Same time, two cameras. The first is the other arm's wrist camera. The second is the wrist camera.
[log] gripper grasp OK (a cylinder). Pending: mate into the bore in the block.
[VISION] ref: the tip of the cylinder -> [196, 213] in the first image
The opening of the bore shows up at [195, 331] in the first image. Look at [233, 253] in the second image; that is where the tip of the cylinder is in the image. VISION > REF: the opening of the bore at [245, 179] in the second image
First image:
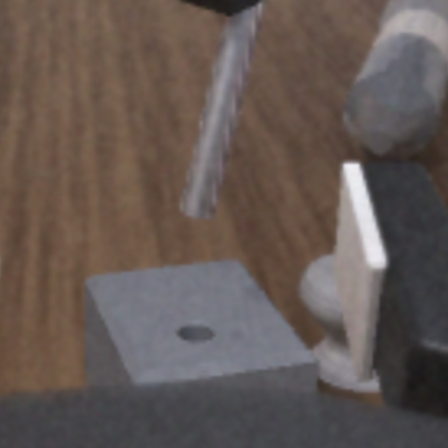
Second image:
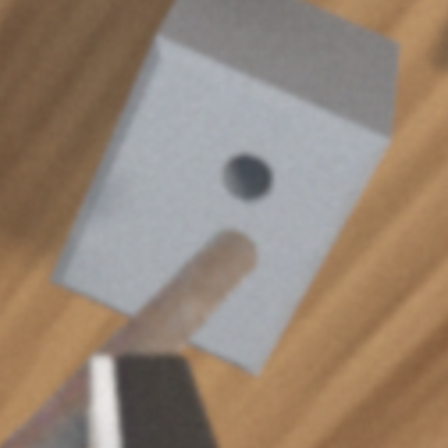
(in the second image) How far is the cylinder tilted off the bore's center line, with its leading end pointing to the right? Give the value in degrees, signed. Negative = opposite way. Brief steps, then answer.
Leading end at [233, 253]
30 mm back along its center line: [70, 421]
If it were straight, that would be at [177, 445]
The difference has a component of 109.9 px to the left
At about 13.97 px/mm, that's 109.9 / 13.97 = 7.9 mm
Its tail end leans asin(7.9 / 30) = 15° that way, so its leading end points to the right
Answer: 15
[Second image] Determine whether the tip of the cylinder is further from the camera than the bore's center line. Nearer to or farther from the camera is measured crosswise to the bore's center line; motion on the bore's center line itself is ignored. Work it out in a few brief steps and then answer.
The second image: leading end at [233, 253], bore at [245, 179]
The first image: leading end at [196, 213], bore at [195, 331]
Let g be the gap along the axis, d the offset away from the second image's camera, and s the offset to the right in the second image
s ≈ 0.9 mm
In the second image it looks 6.6 mm out along the axis: 0.42 g + 0.91 d - 0.01 s = 6.6
In the first image it looks 15.2 mm out along the axis: 0.88 g + 0.43 d - 0.22 s = 15.2
Solving: g = 18.0 mm, d = -1.1 mm
Answer: No
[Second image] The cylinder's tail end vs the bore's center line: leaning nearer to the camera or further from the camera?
Further
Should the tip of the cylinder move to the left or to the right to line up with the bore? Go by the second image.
Left
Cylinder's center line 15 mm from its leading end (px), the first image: [222, 103]
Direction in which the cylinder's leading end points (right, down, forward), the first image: [-0.23, 0.97, 0.13]
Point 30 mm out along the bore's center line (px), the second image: [200, 327]
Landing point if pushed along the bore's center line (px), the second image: [257, 171]
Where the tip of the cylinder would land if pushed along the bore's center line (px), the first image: [194, 336]
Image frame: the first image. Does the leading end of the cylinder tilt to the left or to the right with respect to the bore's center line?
Left
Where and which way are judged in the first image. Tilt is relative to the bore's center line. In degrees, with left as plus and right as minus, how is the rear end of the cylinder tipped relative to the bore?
-12°
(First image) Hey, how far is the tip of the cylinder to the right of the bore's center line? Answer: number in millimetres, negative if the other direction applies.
-0.2
